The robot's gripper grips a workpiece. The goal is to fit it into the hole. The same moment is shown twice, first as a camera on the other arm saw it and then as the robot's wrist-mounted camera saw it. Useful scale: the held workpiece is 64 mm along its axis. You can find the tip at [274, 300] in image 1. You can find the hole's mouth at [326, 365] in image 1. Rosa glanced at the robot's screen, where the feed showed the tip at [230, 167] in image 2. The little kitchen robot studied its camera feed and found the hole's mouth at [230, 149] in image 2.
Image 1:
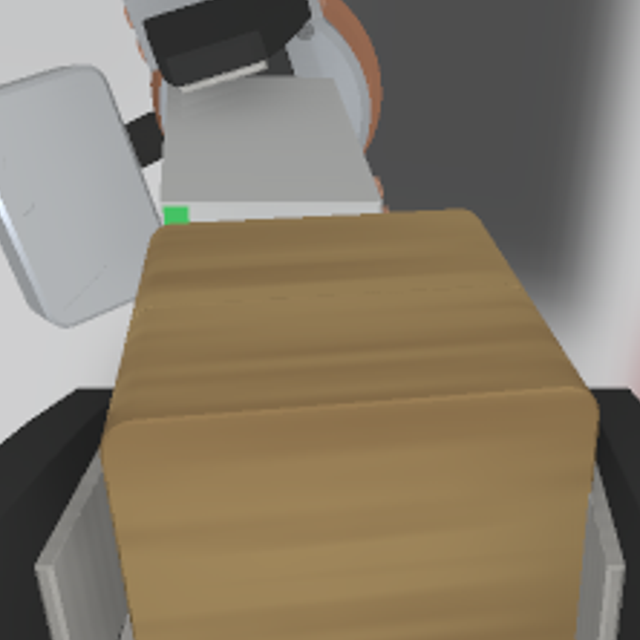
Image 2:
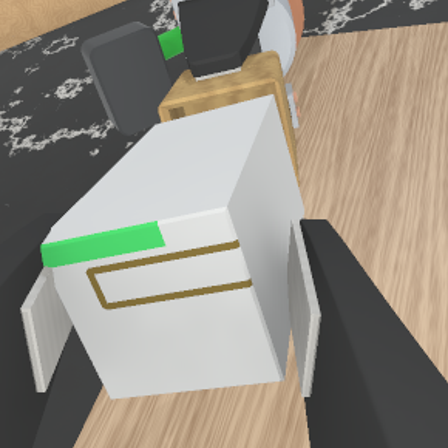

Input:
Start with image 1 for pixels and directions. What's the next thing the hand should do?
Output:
Tilt the workpiece's tail end 5.2° farther from the camera, pivoting on its tip. Turn it 3.5° clockwise, as seen from its tail end. Move the workpiece 6.0 mm right and 3.8 mm closer to the camera. Then guide it straight in.
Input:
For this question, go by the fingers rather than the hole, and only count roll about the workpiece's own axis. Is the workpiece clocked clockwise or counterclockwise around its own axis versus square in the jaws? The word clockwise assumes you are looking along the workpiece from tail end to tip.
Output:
Counterclockwise
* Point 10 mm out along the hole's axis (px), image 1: [320, 331]
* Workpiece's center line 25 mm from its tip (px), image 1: [264, 233]
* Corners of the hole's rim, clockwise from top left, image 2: [167, 111], [270, 88], [290, 185], [194, 203]
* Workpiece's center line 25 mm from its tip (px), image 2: [211, 208]
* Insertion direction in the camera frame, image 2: [0.08, -0.46, 0.89]
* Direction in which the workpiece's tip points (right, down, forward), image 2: [0.17, -0.44, 0.88]
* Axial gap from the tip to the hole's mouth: 31.1 mm
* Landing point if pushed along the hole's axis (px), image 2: [238, 129]
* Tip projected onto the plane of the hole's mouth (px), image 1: [281, 397]
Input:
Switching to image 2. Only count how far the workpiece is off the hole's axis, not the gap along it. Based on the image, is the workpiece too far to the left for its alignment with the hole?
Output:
No
